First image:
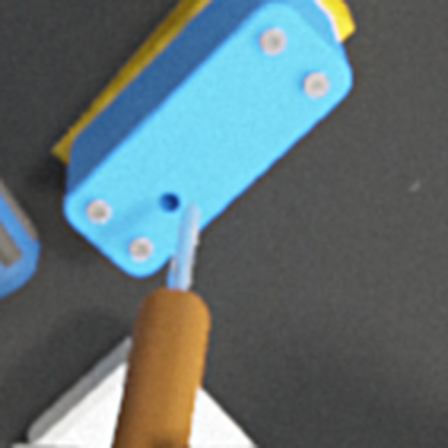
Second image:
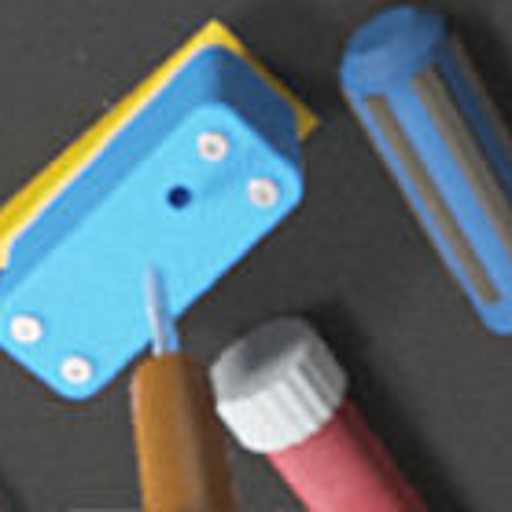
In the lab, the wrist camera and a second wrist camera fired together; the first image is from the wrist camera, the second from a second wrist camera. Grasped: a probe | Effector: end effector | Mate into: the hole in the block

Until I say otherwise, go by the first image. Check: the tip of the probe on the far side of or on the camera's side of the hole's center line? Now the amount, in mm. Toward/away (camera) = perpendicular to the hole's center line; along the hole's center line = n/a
Camera's side, 5 mm
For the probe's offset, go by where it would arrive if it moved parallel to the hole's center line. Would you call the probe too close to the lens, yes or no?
Yes
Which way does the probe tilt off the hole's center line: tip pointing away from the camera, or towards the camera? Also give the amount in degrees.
Towards, 1.1°
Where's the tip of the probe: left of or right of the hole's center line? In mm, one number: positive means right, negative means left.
4
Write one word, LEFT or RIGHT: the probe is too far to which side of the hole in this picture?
RIGHT
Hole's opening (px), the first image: (169, 202)
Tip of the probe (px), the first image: (192, 201)
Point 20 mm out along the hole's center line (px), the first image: (170, 254)
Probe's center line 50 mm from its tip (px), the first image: (164, 361)
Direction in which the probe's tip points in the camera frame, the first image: [0.09, -0.60, 0.79]
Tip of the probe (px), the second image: (153, 263)
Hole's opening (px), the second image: (179, 197)
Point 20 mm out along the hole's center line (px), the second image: (176, 256)
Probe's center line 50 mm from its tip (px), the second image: (180, 434)
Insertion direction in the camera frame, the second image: [-0.01, -0.58, 0.81]
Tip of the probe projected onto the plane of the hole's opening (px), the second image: (155, 230)
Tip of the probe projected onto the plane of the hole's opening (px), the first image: (190, 173)
